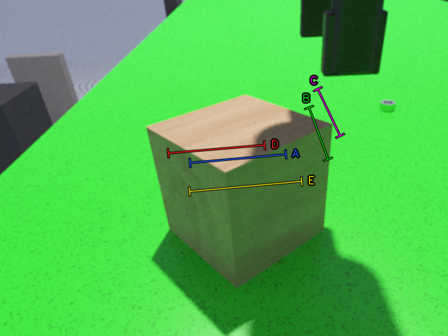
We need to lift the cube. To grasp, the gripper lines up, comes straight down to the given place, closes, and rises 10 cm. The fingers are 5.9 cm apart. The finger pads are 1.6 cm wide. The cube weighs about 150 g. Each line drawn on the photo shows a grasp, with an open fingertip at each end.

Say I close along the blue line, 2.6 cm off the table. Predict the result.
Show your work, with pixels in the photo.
Open fingertips: (190, 162) and (285, 154)
Way in: clear.
The fingers overlap it by 3.7 cm from their tips.
They meet a corner or a slope.
That's too steep for friction to hold.
Answer: It slips out as the fingers close.
